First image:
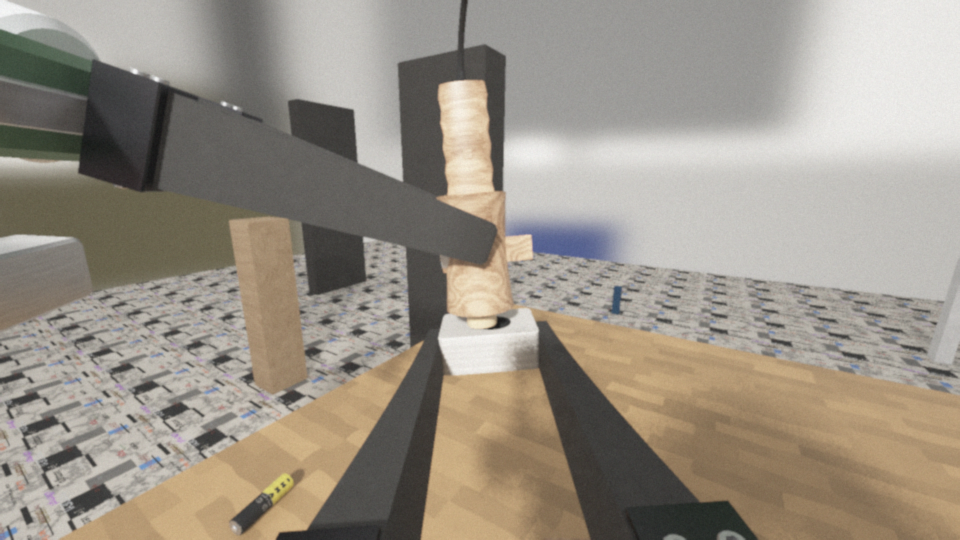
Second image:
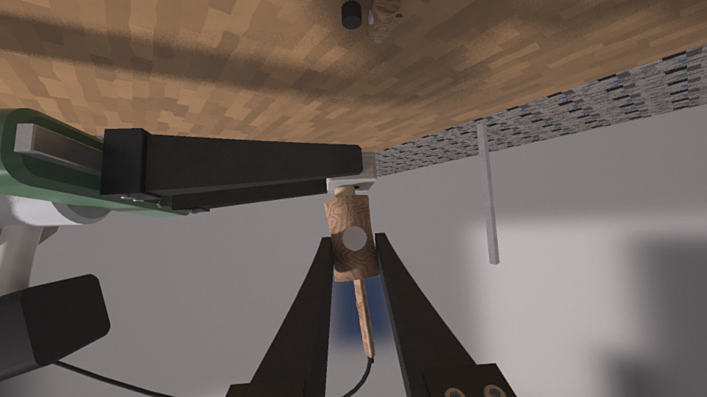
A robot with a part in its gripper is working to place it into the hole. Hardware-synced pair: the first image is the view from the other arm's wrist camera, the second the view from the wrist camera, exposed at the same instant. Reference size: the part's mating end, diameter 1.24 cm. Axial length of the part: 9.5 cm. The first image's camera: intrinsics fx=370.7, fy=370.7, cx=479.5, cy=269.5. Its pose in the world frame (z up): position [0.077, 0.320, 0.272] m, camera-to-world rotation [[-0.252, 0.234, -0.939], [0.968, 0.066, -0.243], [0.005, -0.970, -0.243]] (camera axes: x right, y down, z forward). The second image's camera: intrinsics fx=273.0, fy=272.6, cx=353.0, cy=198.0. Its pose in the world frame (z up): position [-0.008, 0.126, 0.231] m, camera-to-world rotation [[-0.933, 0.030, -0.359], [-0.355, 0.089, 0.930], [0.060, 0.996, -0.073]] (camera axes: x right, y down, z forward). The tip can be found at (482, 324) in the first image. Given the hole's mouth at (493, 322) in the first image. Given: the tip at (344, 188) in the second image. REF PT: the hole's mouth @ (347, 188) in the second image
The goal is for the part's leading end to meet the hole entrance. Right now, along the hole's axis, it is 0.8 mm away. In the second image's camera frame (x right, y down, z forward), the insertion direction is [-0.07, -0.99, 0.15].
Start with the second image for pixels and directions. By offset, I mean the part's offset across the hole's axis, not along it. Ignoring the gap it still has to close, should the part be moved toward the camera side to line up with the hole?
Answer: No

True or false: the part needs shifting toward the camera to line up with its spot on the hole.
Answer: False

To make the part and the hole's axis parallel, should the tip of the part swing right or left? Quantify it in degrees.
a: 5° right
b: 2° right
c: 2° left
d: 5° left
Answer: a

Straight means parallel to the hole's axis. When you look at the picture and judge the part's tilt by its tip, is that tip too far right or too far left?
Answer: The tip is too far left.

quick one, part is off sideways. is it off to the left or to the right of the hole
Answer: to the left
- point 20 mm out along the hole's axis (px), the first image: (489, 277)
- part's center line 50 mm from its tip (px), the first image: (471, 203)
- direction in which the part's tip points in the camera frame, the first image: [0.08, 0.98, 0.16]
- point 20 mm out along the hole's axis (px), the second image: (350, 219)
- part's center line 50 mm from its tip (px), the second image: (357, 270)
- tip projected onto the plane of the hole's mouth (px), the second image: (344, 186)
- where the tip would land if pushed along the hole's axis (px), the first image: (482, 325)

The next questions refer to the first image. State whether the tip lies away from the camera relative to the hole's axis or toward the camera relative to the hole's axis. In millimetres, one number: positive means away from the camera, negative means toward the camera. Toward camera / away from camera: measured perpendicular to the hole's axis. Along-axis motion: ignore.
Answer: -2.6

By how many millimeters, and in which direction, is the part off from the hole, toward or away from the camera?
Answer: 2.6 mm toward the camera

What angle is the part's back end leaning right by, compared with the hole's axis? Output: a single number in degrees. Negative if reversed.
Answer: 0
